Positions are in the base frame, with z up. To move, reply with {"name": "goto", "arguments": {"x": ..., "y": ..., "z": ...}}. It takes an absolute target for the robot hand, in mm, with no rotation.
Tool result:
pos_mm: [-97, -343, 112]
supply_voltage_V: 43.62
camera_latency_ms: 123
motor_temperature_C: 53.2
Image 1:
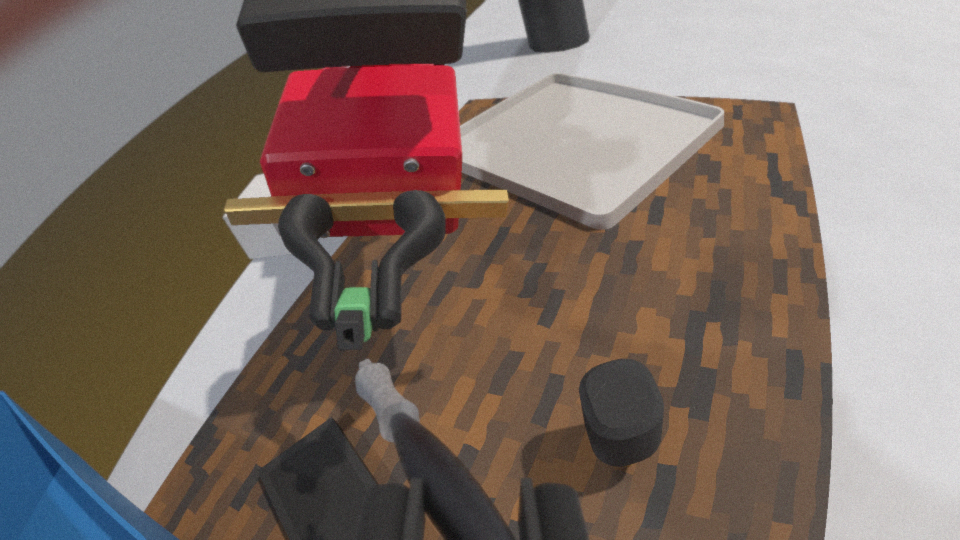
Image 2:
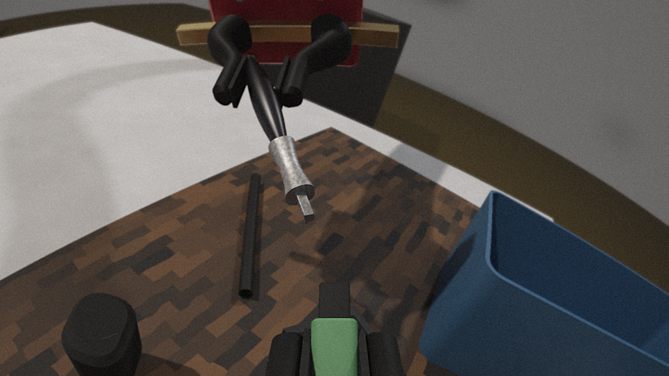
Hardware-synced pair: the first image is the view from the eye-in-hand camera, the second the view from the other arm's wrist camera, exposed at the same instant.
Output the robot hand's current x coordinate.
-97 mm
